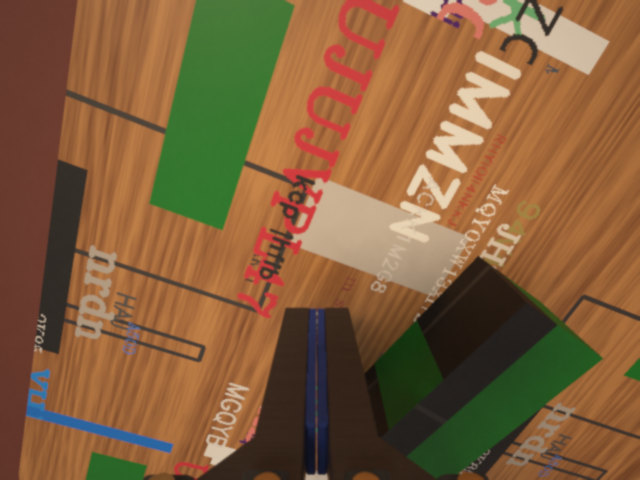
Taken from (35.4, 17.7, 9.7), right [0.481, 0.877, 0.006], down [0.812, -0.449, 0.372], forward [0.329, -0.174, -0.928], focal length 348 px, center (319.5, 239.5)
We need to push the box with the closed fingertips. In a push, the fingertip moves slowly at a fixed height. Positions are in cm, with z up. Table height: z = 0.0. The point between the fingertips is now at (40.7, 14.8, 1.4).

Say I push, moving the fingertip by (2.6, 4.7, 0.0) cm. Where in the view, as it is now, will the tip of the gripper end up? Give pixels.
(504, 327)

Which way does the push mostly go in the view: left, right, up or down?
right

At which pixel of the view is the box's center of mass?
(455, 375)

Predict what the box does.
It slides, and turns clockwise by about 35° (seen from above).
